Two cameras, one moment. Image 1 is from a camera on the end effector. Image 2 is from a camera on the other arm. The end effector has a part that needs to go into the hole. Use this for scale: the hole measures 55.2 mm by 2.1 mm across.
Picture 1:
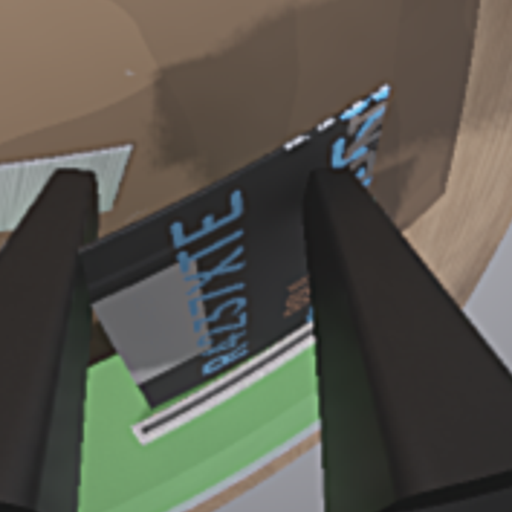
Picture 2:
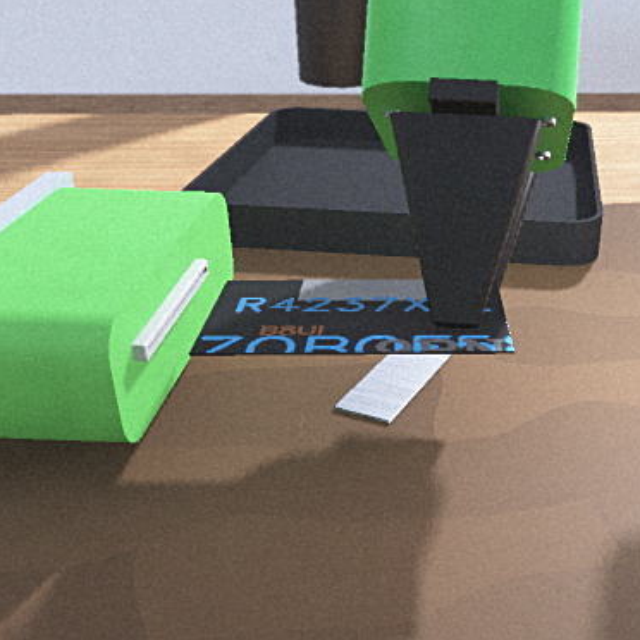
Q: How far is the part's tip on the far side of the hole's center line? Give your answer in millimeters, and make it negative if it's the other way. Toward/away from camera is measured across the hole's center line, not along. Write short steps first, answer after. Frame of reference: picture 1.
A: Picture 1: tip at (249, 357), hole at (236, 378)
Picture 2: tip at (209, 314), hole at (180, 305)
Let g be the gap along the axis, d the offset away from picture 1's camera, and s the offset to the right in picture 1
s ≈ 2.1 mm
In picture 1 it looks 5.8 mm out along the axis: 0.33 g + 0.94 d - 0.02 s = 5.8
In picture 2 it looks 8.1 mm out along the axis: 0.95 g - 0.09 d - 0.31 s = 8.1
Solving: g = 9.5 mm, d = 2.9 mm
Answer: 2.9
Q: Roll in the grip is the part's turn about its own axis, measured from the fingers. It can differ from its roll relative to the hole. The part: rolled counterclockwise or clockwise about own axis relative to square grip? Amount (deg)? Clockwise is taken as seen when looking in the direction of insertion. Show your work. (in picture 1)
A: Across its tip, its midline runs from (155, 406) to (334, 305)
Square in the fingers, that would run from (144, 361) to (353, 346)
So it's rolled about 29° counterclockwise
Answer: 29° counterclockwise
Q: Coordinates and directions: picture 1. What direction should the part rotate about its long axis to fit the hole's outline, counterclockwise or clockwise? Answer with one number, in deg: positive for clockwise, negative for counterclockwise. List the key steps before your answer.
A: Across its tip, its midline runs from (155, 406) to (334, 305)
Matched to the hole, that would run from (158, 411) to (331, 301)
So it's rolled about 4° clockwise
Answer: -4
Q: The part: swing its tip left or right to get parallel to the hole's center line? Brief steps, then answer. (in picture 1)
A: Tip at (249, 357)
50 mm back along its center line: (246, 276)
If it were straight, that would be at (264, 264)
The difference has a component of 16.2 px left
At about 5.45 px/mm, that's 16.2 / 5.45 = 3.0 mm
Its tail end leans asin(3.0 / 50) = 3° that way, so its tip points right
Answer: left
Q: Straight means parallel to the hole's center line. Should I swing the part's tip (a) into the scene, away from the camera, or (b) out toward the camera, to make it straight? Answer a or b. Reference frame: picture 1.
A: b
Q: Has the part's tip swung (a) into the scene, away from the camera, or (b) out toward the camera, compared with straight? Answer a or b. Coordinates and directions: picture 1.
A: a
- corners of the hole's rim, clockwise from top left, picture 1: (140, 427), (318, 321), (323, 327), (145, 433)
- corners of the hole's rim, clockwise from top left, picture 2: (206, 265), (207, 271), (149, 353), (148, 347)
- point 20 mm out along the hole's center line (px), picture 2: (248, 308)
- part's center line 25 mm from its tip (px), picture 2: (296, 314)
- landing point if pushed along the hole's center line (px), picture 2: (176, 313)
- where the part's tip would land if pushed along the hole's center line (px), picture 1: (246, 370)
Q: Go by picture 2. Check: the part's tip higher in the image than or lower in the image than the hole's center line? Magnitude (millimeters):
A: 2.2 mm lower
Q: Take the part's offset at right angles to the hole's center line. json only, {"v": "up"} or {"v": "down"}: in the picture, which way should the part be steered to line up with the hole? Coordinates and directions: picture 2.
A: {"v": "up"}
